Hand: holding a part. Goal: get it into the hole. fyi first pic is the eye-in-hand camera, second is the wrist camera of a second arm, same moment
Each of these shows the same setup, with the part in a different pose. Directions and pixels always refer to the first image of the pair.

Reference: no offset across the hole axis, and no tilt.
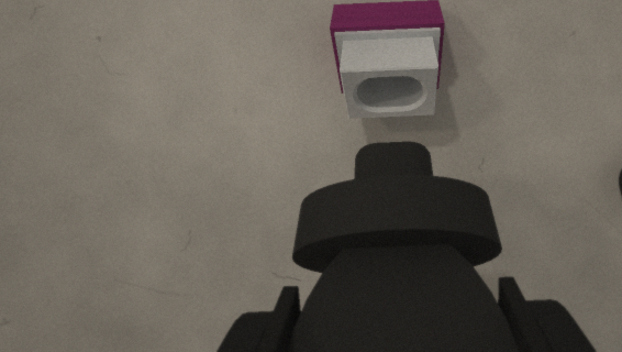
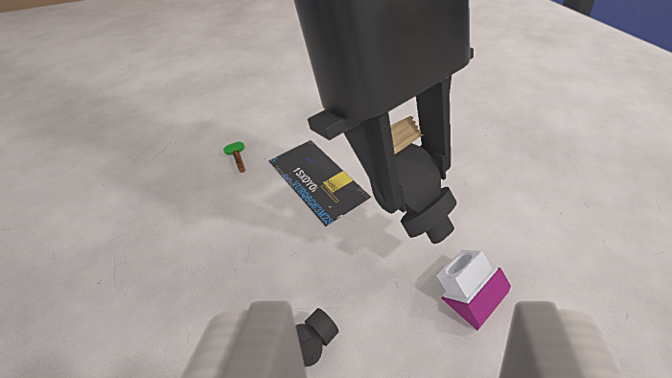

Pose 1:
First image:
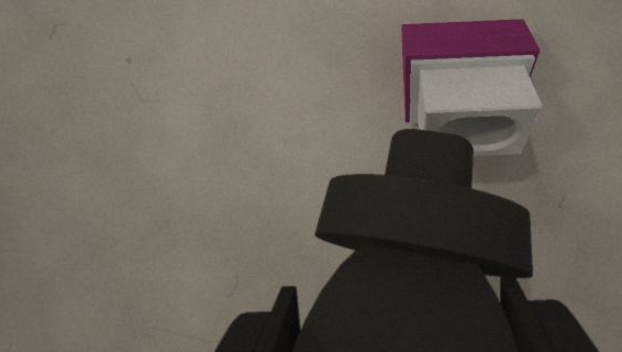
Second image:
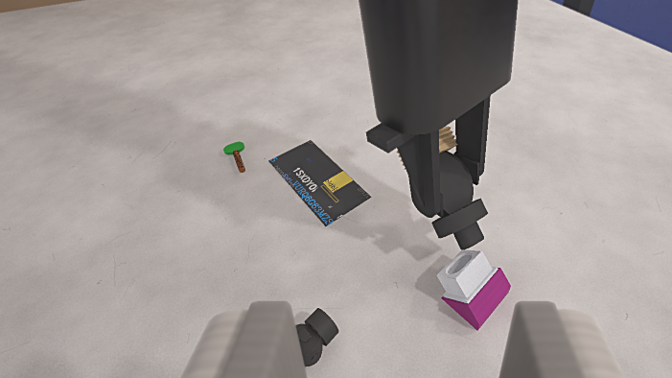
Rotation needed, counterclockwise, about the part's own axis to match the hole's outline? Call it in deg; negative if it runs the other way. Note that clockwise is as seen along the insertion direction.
0
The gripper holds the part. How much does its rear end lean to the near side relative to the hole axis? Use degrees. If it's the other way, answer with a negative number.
-7
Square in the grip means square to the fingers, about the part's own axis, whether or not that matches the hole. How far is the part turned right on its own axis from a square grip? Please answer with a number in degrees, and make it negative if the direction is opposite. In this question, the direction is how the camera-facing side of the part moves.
-1
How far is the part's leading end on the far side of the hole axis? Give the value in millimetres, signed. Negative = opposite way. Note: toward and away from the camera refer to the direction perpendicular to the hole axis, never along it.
-7.6
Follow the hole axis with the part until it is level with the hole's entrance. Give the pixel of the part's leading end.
(429, 122)
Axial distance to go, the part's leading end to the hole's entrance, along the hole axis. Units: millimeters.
5.0 mm
